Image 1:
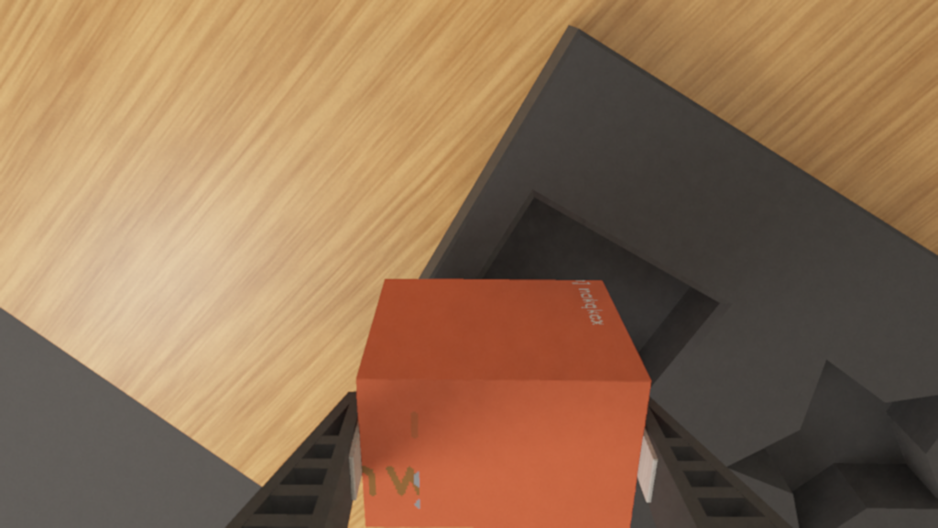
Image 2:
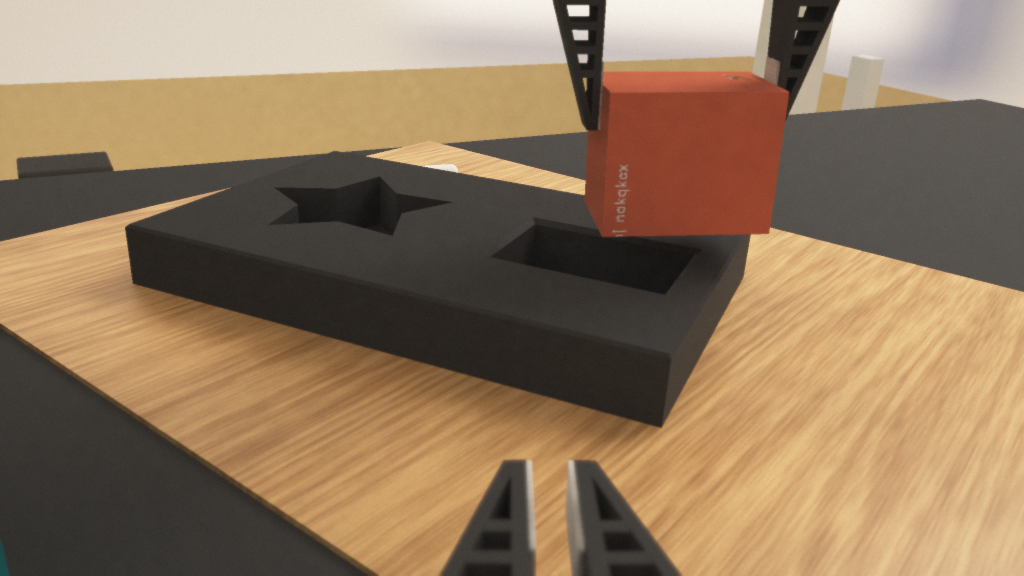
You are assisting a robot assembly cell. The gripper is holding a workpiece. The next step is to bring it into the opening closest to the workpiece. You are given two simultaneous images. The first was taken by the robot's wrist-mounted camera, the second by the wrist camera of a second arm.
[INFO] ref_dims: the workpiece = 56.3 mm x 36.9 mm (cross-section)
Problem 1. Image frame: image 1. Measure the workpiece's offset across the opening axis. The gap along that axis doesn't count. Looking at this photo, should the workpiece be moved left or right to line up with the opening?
It should be moved right.
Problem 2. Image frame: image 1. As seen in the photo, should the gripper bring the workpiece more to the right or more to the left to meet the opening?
It should bring it more to the right.
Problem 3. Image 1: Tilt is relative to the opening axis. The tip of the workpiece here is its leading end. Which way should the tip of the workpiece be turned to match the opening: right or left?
Right
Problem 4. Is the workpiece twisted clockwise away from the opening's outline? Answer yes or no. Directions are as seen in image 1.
No
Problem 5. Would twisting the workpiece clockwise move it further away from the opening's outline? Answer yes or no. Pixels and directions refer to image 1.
No
